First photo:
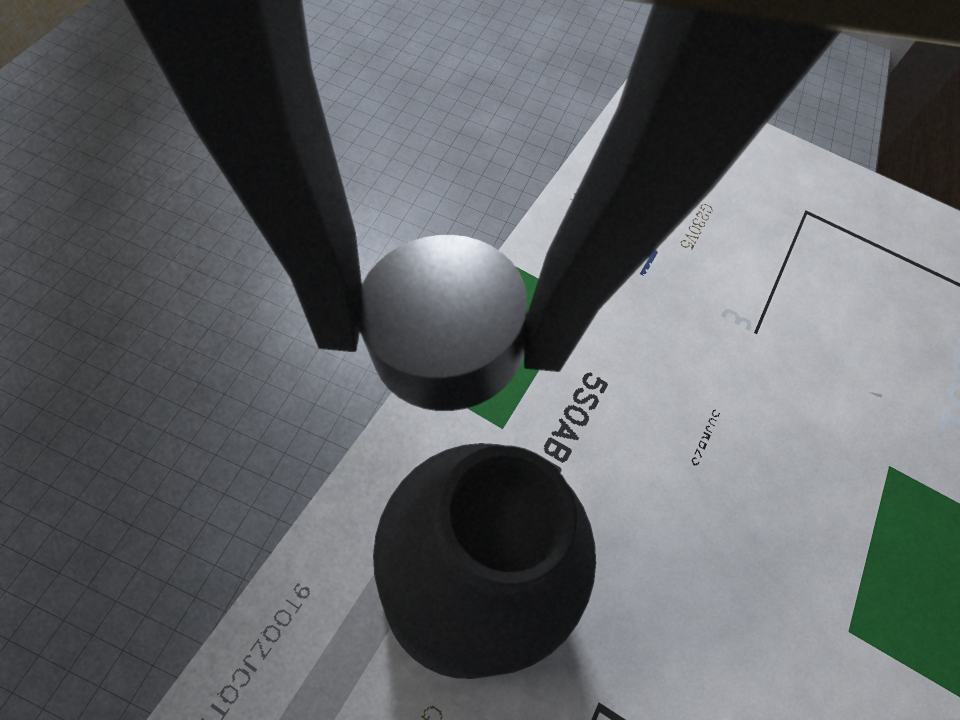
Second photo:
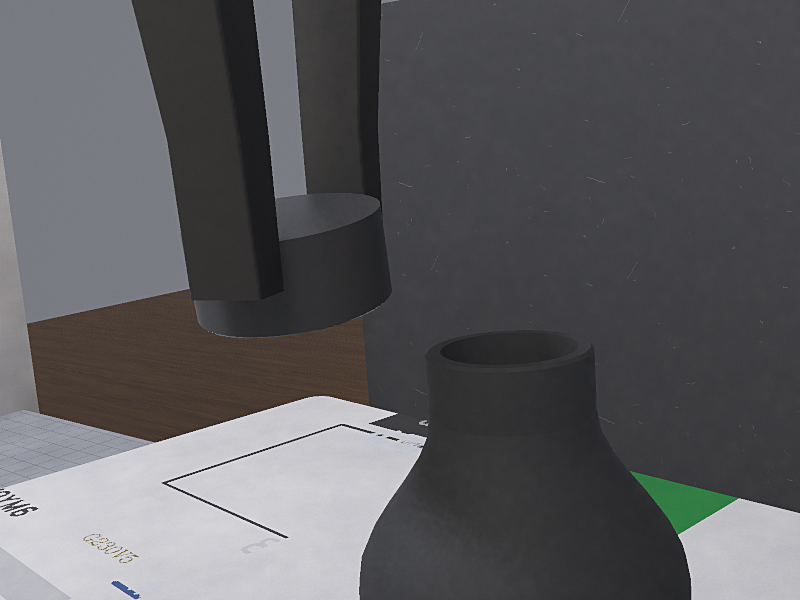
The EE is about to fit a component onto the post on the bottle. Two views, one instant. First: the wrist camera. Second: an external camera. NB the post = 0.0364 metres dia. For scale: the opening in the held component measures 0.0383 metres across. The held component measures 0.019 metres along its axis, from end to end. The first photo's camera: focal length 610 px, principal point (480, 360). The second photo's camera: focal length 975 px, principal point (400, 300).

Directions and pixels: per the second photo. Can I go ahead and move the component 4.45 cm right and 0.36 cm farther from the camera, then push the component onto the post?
Not yet. Tilt the component's top 3 degrees right and 8 degrees farther from the camera, pivoting on its leading end. Then make that move, and push it straight on.
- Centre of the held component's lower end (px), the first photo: (448, 341)
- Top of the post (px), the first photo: (508, 511)
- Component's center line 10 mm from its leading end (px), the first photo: (444, 320)
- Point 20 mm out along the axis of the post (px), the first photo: (520, 489)
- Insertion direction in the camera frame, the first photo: [-0.10, 0.47, 0.88]
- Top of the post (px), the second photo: (508, 347)
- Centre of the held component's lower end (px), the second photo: (295, 302)
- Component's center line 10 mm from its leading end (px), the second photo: (287, 257)
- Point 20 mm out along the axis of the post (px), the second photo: (503, 256)
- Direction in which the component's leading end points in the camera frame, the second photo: [0.13, 0.94, 0.31]
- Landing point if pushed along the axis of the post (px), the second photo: (301, 366)
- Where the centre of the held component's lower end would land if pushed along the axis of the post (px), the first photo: (445, 365)
